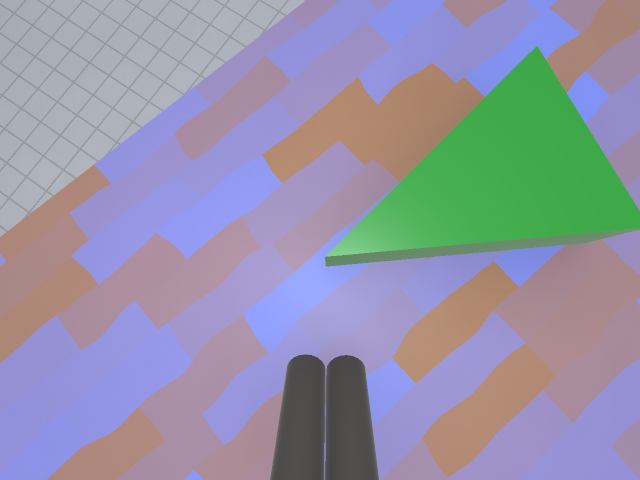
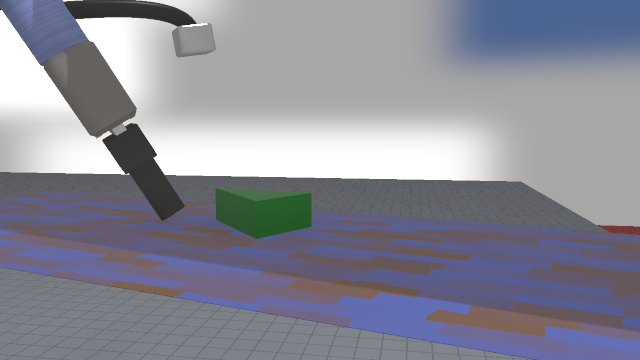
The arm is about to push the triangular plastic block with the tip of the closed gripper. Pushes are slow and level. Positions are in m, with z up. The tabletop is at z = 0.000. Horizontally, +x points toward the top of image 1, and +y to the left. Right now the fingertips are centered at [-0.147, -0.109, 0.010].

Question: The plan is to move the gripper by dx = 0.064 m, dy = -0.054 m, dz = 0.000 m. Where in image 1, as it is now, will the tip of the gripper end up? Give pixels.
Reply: [482, 188]

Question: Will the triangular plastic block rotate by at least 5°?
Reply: Yes

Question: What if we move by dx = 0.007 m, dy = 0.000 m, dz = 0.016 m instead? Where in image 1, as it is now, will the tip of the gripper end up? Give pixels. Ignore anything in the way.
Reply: [325, 370]
